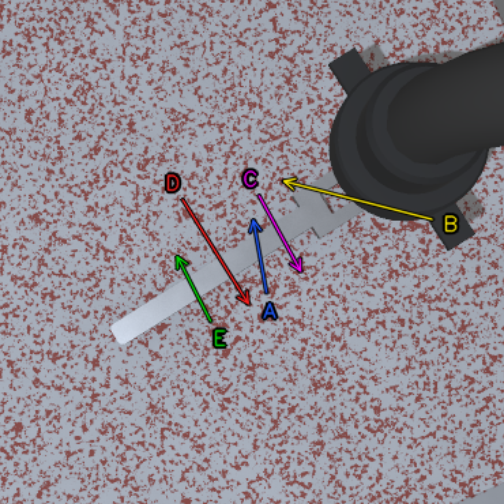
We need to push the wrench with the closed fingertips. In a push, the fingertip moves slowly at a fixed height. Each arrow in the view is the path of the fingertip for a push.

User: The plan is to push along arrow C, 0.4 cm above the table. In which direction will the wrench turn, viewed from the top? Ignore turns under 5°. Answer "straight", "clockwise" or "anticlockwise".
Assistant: clockwise
